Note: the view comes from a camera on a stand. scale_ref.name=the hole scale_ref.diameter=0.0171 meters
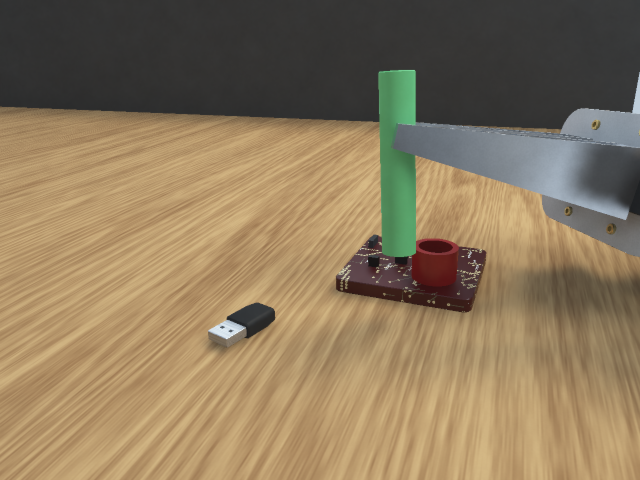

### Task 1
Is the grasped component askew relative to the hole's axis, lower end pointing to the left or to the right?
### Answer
Right
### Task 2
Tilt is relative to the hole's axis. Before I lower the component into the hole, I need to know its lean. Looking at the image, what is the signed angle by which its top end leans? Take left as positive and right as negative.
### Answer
3°
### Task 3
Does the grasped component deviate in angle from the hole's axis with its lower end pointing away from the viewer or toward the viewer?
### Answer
Toward
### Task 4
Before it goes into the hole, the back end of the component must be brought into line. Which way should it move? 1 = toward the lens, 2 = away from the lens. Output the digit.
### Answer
1
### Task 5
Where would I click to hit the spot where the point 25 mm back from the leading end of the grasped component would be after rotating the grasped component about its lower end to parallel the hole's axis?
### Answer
(400, 200)
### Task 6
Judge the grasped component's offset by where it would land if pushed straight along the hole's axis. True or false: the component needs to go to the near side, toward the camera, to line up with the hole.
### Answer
False
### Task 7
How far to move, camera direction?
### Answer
27 mm away from the camera.
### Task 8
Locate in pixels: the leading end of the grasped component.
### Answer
(398, 251)
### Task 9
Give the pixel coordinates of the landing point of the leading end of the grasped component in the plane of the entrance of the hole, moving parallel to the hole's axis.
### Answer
(398, 265)
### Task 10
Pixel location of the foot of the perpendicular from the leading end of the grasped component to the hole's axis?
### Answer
(436, 233)
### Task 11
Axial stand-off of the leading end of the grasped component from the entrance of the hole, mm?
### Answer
7 mm
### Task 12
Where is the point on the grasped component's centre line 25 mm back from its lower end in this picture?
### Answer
(398, 199)
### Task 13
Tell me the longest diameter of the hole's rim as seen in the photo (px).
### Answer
34 px
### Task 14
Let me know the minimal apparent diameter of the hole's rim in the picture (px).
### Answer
12 px
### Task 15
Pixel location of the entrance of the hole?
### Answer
(435, 246)
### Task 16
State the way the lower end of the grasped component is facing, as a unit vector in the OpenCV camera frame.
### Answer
[0.05, 0.97, 0.25]
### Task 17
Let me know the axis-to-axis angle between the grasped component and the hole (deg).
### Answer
6°
